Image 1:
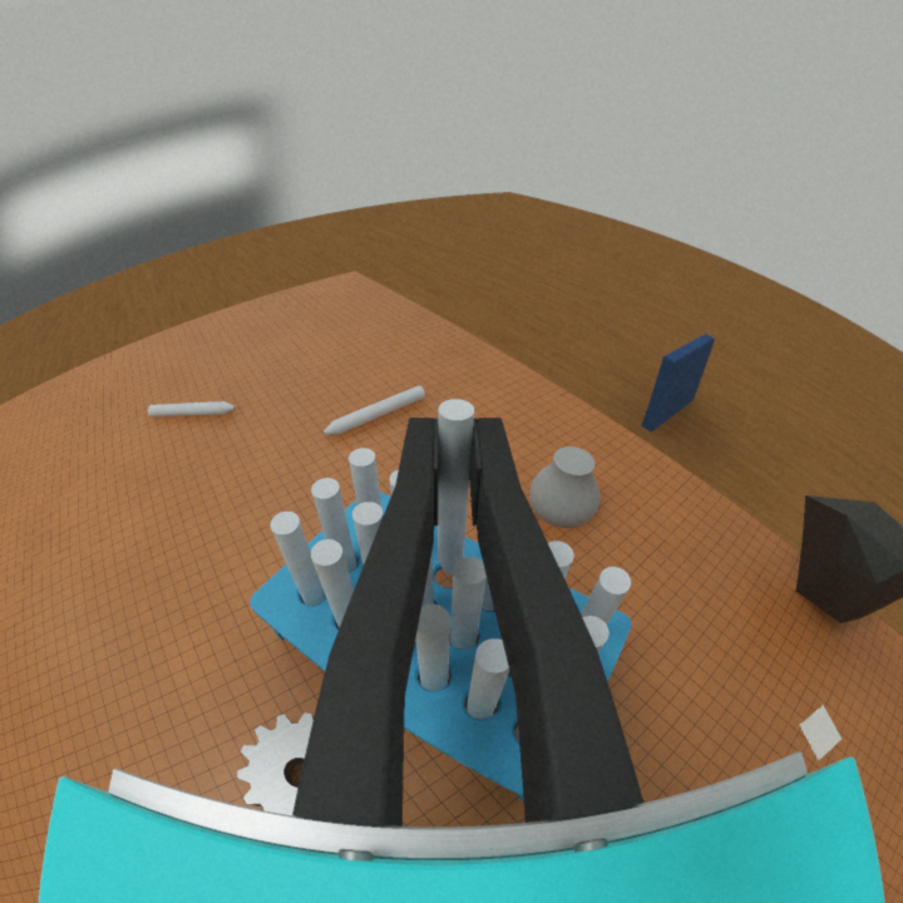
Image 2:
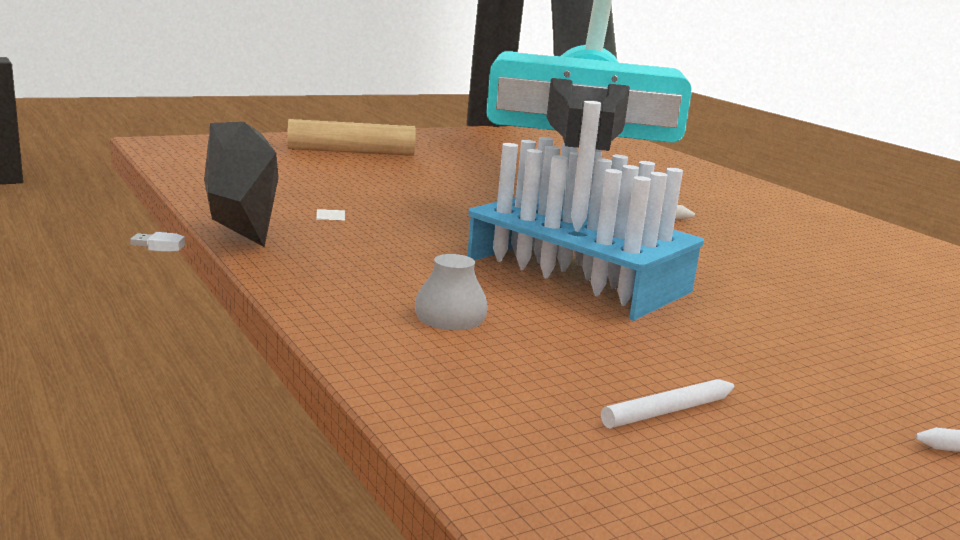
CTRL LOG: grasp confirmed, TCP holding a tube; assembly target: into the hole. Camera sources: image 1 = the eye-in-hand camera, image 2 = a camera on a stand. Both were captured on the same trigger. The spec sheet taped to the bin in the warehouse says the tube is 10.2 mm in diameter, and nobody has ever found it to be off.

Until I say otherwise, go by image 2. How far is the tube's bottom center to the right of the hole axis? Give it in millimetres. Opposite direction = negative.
-0.6
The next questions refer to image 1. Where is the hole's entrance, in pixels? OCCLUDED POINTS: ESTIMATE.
x=448, y=574
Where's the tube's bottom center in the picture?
x=450, y=571
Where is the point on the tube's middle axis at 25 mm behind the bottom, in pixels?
x=451, y=534
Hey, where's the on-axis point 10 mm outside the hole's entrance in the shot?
x=449, y=560
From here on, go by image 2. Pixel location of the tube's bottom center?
x=577, y=230
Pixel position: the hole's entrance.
x=577, y=233
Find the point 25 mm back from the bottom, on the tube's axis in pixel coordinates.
x=581, y=192
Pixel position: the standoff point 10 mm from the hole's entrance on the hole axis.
x=579, y=218
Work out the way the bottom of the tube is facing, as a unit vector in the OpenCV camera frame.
[-0.08, 0.93, 0.35]
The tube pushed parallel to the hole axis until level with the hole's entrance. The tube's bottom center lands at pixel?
x=576, y=233
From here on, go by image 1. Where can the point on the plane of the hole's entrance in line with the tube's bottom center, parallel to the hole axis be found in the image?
x=450, y=573
